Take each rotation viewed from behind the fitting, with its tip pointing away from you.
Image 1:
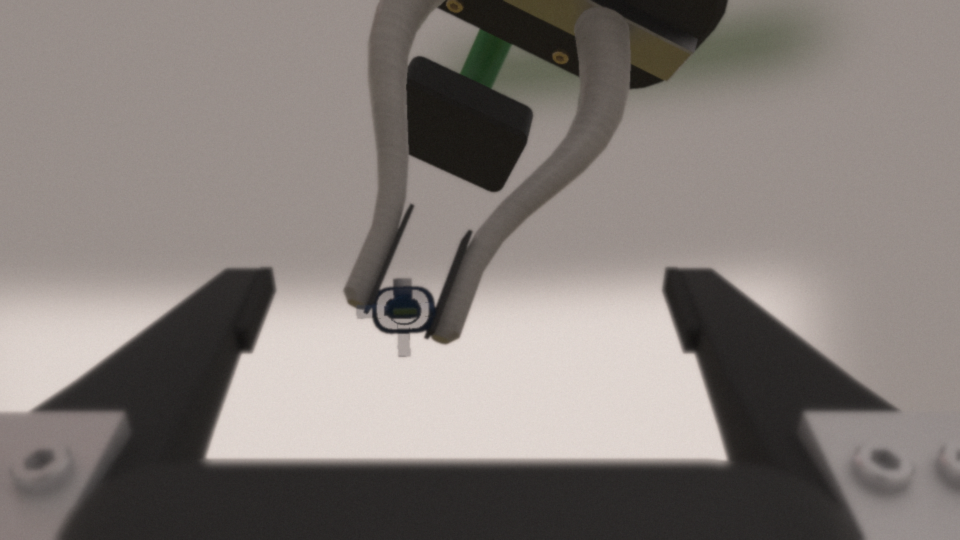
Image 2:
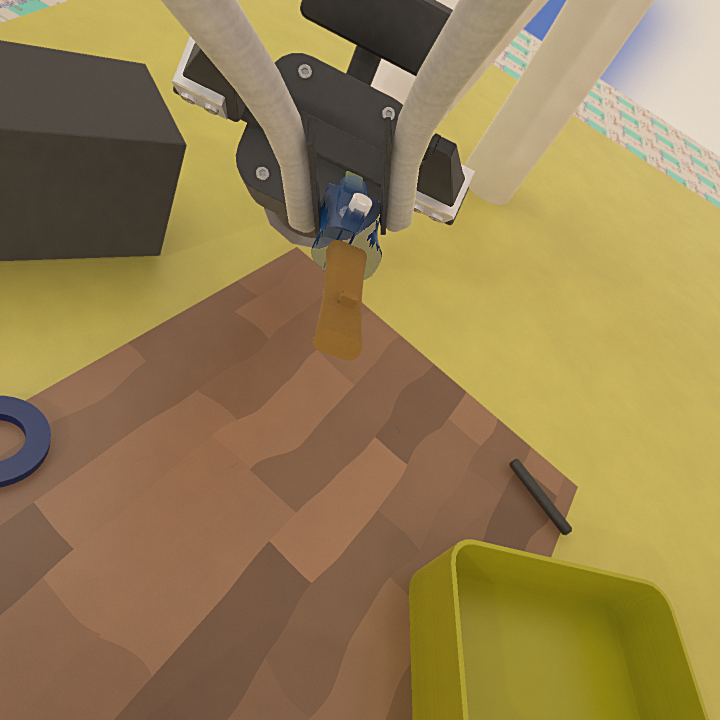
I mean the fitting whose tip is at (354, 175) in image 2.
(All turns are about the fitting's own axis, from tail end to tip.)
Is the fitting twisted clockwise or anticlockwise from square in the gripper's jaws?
clockwise
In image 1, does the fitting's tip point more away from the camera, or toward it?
toward
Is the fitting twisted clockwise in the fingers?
yes
